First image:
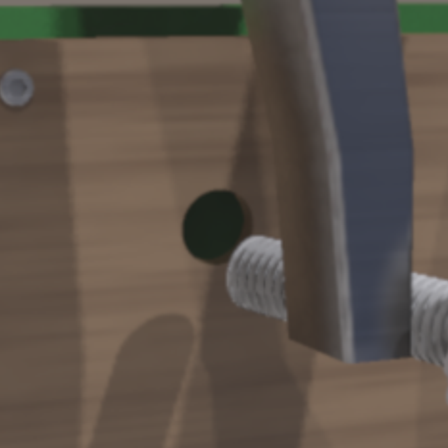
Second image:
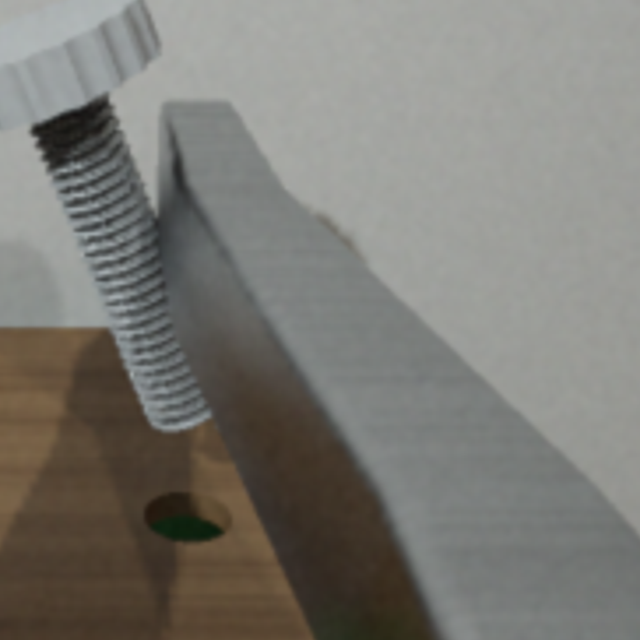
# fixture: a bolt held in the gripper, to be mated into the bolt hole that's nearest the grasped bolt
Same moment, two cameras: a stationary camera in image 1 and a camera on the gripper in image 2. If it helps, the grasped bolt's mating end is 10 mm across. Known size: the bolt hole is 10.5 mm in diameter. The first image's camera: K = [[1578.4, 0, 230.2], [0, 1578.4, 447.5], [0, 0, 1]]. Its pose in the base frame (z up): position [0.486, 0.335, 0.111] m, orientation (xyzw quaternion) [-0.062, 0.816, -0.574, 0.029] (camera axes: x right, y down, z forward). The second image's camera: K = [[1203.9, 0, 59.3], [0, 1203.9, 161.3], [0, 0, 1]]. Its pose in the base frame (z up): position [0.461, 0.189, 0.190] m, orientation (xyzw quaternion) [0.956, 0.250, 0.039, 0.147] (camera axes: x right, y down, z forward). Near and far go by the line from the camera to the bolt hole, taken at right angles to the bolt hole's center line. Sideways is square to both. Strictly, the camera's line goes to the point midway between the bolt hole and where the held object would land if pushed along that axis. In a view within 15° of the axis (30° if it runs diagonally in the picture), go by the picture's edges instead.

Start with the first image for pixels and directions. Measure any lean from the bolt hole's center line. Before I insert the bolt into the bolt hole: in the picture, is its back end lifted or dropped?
Lifted

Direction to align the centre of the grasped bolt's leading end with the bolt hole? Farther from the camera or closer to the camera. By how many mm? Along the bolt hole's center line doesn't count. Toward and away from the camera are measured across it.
1.8 mm closer

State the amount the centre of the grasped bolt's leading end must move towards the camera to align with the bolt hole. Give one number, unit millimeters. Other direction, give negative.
+1.8

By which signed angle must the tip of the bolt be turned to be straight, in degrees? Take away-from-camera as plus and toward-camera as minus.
+18°

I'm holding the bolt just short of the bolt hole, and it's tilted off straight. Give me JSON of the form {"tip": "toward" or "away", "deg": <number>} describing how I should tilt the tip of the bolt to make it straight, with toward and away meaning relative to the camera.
{"tip": "away", "deg": 18}

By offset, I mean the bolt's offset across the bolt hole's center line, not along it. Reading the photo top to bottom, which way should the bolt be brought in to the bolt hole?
Toward the top
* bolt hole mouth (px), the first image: (217, 227)
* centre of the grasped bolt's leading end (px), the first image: (252, 272)
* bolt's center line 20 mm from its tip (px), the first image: (366, 302)
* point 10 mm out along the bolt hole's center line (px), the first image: (245, 243)
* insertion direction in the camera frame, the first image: [-0.37, -0.32, 0.87]
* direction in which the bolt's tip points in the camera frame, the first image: [-0.68, -0.26, 0.68]
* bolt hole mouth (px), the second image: (187, 516)
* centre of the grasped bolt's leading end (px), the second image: (188, 407)
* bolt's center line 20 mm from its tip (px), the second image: (129, 262)
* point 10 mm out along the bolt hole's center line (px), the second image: (190, 442)
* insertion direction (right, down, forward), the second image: [0.00, 0.95, 0.30]
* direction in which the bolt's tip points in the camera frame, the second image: [0.36, 0.89, 0.28]
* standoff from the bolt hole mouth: 12.6 mm
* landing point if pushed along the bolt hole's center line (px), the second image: (184, 500)
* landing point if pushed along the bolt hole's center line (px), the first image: (217, 251)
